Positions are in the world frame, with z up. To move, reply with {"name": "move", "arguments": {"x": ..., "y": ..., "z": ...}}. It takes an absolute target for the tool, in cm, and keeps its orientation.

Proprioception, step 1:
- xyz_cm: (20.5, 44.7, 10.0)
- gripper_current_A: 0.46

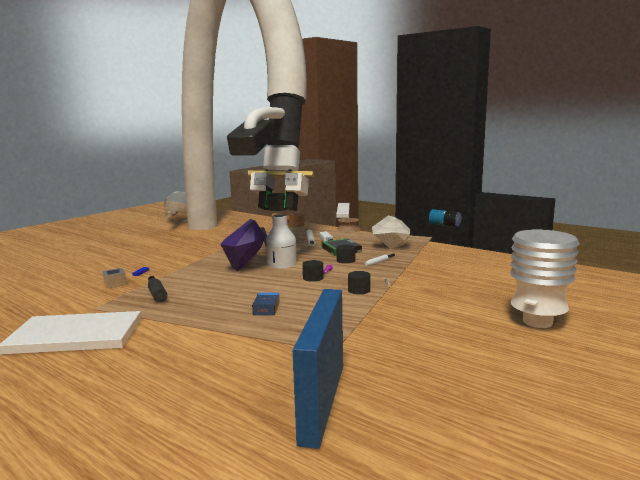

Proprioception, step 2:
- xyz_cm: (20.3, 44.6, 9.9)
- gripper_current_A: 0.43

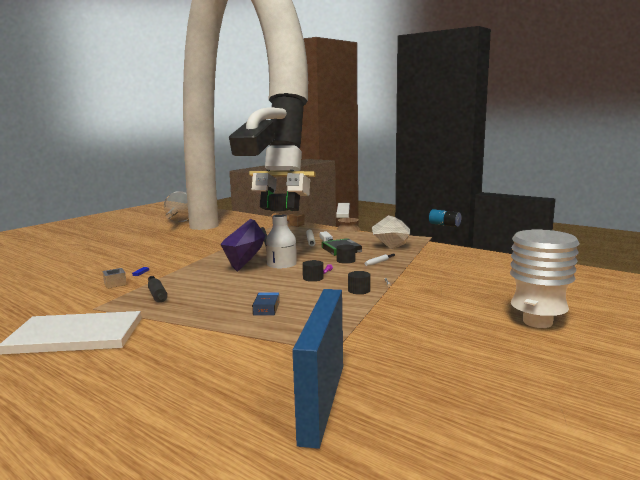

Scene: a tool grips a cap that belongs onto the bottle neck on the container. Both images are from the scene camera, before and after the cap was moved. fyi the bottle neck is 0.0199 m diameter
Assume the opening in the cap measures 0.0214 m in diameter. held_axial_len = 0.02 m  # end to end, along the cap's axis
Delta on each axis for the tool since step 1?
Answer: (-0.2, -0.1, -0.1)
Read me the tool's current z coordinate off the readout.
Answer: 9.9
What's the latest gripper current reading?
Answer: 0.43 A
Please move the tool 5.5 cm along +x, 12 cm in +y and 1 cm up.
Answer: {"name": "move", "arguments": {"x": 25.8, "y": 56.6, "z": 10.9}}
